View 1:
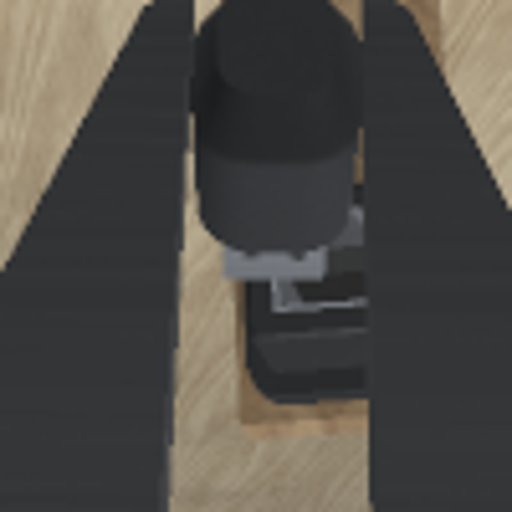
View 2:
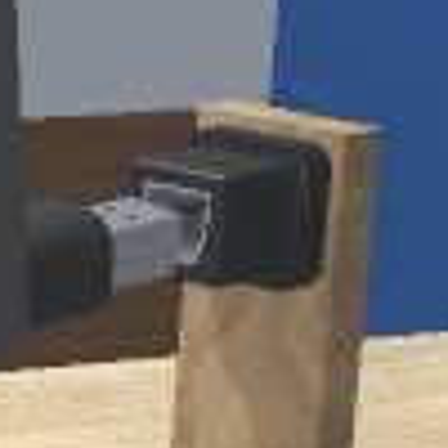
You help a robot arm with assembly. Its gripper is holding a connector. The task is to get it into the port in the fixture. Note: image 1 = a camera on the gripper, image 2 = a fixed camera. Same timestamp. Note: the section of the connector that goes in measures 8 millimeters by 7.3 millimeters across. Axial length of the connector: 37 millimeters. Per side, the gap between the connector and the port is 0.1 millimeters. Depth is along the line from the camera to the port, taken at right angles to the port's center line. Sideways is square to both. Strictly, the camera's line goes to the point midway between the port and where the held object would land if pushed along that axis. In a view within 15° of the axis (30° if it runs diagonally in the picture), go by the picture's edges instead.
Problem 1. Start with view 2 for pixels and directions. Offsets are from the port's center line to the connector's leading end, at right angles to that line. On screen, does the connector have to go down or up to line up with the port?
Up
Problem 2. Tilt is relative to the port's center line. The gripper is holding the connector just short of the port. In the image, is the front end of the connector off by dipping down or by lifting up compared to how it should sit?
up
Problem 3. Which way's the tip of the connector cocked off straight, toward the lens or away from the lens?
Toward
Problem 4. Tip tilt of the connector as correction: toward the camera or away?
As correction, the tip should be tilted 9.4° away from the camera.
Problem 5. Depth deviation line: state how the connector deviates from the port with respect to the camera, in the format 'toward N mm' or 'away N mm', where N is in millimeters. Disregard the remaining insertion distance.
toward 3.1 mm
